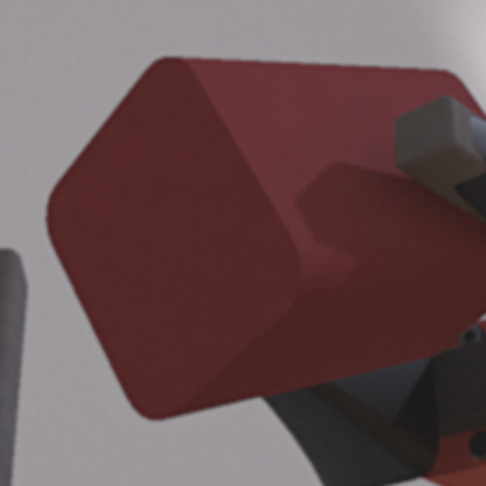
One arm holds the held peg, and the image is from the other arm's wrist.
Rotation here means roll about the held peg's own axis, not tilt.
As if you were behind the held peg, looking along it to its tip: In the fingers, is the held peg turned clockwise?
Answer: Yes
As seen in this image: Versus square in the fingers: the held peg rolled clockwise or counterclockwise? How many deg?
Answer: Counterclockwise, 17°
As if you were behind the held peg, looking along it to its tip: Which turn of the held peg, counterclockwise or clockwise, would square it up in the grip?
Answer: Counterclockwise
